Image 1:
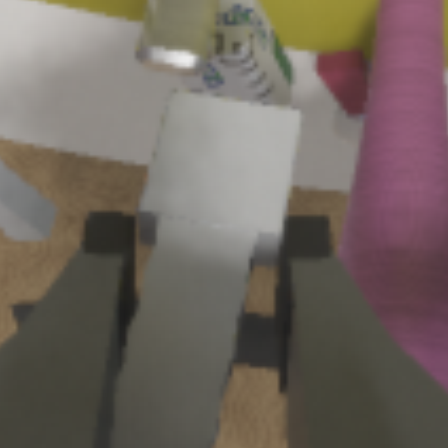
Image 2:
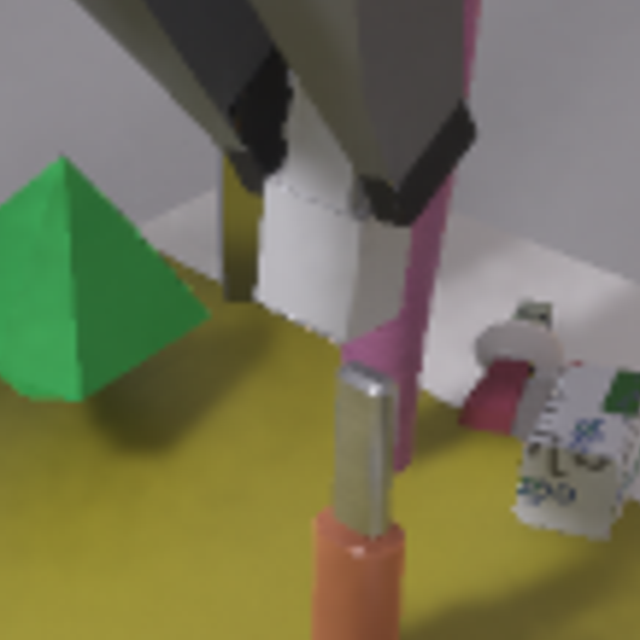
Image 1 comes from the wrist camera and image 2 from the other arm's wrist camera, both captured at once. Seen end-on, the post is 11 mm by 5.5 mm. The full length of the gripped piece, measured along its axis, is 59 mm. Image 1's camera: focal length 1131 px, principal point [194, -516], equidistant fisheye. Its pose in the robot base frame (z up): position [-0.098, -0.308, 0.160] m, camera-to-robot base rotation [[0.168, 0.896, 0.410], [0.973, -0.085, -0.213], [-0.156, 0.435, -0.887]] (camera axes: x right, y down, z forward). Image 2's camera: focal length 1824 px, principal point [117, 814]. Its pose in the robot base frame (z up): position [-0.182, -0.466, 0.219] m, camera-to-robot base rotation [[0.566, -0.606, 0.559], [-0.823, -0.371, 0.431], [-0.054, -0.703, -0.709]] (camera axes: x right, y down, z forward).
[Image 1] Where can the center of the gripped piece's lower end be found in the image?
[235, 120]
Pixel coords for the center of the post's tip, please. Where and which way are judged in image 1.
[169, 68]
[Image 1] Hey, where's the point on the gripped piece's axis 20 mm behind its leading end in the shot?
[208, 241]
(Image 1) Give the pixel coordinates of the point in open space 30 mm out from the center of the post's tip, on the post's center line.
[130, 243]
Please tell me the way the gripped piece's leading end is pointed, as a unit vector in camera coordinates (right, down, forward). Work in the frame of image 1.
[0.20, -0.49, 0.85]
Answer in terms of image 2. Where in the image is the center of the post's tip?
[367, 371]
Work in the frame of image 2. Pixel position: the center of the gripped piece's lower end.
[327, 307]
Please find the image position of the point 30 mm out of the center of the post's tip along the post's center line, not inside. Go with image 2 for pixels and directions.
[377, 189]
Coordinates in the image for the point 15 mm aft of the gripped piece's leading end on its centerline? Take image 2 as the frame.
[337, 217]
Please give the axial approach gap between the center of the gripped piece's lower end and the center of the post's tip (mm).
6
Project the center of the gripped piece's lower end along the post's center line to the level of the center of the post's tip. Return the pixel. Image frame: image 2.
[326, 342]
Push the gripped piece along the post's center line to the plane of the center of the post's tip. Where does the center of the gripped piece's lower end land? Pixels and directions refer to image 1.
[240, 86]
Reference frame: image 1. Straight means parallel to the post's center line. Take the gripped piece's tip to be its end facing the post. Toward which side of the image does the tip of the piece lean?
Right
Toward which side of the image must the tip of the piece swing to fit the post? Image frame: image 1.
Left
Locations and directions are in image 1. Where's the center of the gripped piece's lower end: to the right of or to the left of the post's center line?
right
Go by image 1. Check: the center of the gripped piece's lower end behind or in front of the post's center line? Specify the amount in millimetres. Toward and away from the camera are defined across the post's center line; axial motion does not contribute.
2 mm behind
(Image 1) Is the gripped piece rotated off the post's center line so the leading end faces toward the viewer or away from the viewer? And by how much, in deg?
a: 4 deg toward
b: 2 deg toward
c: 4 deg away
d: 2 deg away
a
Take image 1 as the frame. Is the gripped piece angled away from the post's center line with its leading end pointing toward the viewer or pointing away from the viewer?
toward
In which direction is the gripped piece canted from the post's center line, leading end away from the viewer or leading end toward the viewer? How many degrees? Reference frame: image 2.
1 deg toward
